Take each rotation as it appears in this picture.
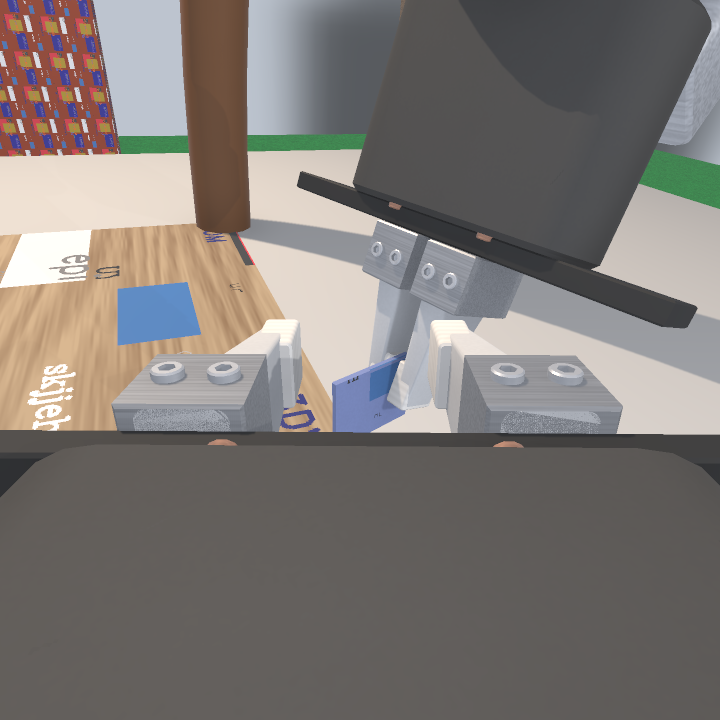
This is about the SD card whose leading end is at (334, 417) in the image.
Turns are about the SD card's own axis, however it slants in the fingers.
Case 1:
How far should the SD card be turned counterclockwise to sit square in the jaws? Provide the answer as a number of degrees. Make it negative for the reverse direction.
-5
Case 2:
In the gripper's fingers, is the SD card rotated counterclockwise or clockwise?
Counterclockwise
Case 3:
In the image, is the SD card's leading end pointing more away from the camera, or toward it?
Toward
